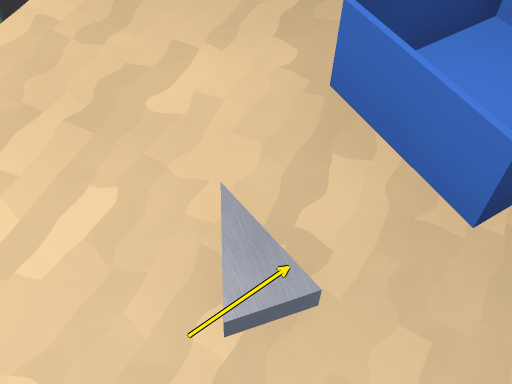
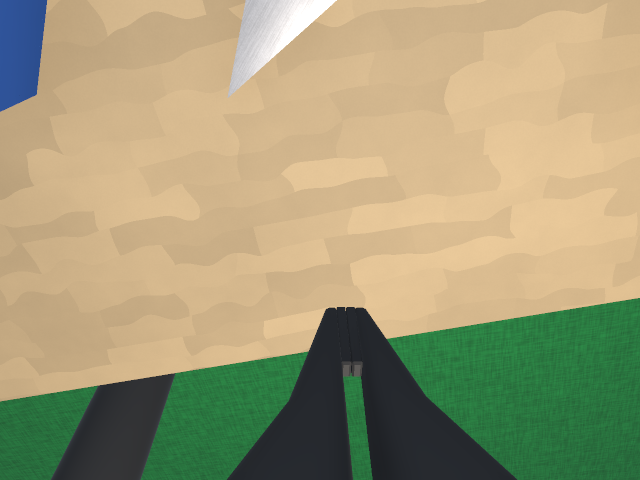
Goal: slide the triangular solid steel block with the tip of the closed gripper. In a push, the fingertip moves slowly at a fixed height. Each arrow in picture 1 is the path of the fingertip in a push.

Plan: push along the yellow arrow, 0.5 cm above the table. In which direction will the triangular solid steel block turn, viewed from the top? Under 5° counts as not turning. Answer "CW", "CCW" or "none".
CCW
